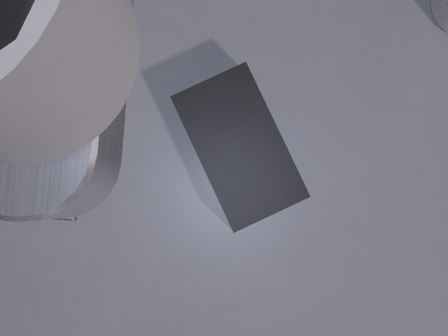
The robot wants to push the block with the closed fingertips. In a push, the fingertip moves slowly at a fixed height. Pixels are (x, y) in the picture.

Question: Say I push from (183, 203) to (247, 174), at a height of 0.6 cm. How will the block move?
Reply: It slides, and turns counterclockwise by about 25° (seen from above).

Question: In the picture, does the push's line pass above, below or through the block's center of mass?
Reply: Below it

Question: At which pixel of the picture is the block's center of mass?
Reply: (239, 148)

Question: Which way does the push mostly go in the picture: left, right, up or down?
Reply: right
